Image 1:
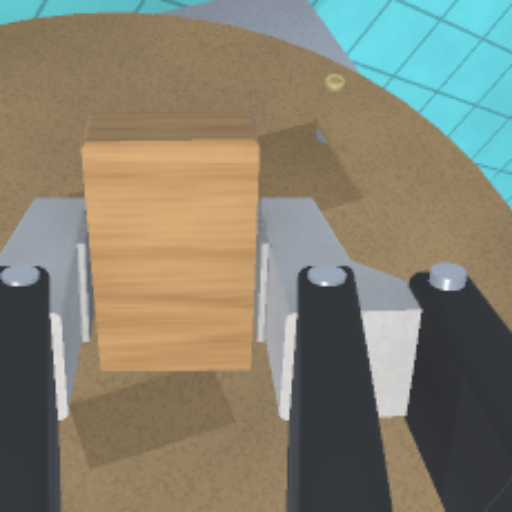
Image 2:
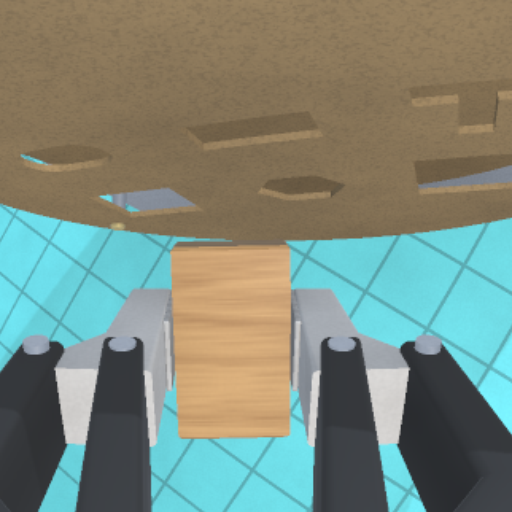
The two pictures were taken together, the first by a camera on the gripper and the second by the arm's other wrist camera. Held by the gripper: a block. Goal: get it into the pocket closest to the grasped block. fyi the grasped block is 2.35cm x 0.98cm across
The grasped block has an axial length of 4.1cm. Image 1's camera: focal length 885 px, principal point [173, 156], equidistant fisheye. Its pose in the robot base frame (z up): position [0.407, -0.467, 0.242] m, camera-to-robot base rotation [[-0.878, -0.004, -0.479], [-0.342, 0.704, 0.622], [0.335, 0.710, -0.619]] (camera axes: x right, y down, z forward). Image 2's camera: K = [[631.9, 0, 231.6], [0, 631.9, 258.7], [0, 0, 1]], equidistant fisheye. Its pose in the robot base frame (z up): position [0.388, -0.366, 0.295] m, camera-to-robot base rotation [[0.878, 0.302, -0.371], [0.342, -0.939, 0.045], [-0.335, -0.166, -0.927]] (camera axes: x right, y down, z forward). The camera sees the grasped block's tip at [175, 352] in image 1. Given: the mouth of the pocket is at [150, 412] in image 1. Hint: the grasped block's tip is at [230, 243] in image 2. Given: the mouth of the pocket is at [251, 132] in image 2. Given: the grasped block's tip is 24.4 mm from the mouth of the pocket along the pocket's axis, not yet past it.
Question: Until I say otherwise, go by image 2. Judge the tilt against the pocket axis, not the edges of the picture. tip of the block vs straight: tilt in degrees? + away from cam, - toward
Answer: -19°
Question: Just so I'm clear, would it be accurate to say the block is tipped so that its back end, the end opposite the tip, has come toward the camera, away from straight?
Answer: No
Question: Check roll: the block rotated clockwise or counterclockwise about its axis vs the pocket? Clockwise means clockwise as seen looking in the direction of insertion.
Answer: clockwise
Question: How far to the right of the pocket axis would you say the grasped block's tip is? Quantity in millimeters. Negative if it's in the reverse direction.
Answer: -4.5
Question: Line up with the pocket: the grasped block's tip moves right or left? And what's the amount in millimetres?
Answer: 4.5 mm right
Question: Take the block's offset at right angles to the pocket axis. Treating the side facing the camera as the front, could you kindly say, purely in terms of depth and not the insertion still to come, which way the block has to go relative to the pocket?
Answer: Toward the back
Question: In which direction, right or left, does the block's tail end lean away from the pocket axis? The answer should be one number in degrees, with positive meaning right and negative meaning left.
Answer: +1
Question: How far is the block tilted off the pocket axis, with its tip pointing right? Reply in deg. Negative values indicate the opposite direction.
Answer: -1
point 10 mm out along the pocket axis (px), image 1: [149, 388]
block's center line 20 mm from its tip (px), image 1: [173, 252]
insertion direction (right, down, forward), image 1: [0.00, 0.66, 0.75]
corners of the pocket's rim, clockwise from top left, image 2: [177, 128], [308, 111], [323, 136], [203, 150]
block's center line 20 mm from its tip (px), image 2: [232, 338]
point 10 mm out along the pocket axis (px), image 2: [252, 176]
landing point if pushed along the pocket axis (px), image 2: [230, 131]
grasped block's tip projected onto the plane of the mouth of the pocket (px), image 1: [175, 415]
